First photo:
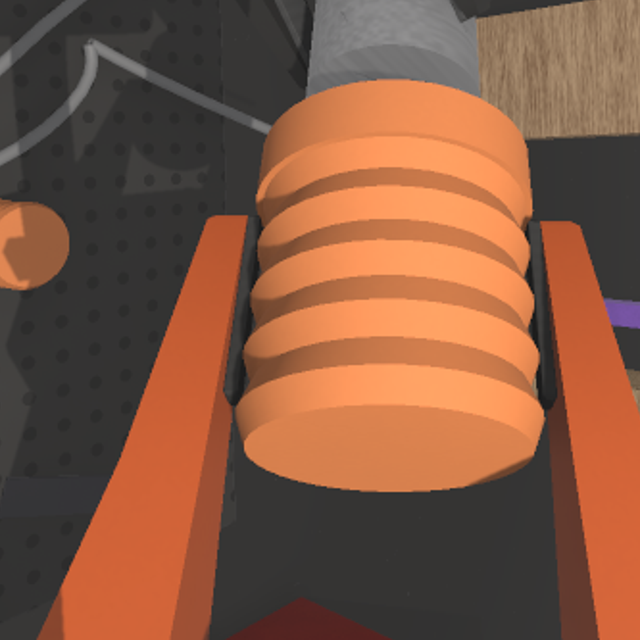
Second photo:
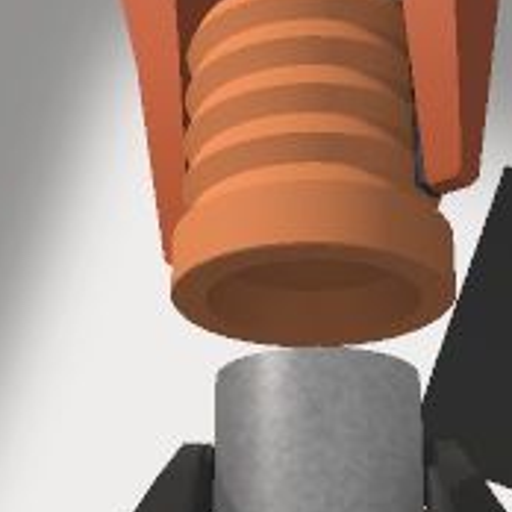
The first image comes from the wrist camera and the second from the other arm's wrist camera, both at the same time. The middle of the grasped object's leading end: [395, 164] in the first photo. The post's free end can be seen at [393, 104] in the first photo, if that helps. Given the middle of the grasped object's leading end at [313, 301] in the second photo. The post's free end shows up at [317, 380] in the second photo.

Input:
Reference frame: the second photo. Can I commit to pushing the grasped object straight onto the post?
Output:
Yes. It's lined up and straight, so slide it straight on.
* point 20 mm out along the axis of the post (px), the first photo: [390, 219]
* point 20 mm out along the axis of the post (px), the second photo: [316, 236]
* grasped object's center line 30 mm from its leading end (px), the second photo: [312, 101]
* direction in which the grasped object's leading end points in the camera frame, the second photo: [0.01, 0.93, -0.36]
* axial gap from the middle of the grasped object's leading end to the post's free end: 11 mm
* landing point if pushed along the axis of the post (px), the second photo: [314, 381]
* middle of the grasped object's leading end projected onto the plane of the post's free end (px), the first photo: [396, 104]
